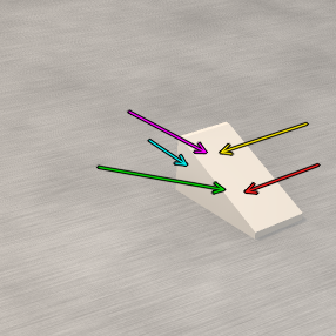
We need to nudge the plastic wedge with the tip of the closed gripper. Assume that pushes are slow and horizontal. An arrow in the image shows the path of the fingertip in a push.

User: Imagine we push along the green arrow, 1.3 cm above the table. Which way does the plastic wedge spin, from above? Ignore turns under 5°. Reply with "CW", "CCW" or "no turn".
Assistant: CCW
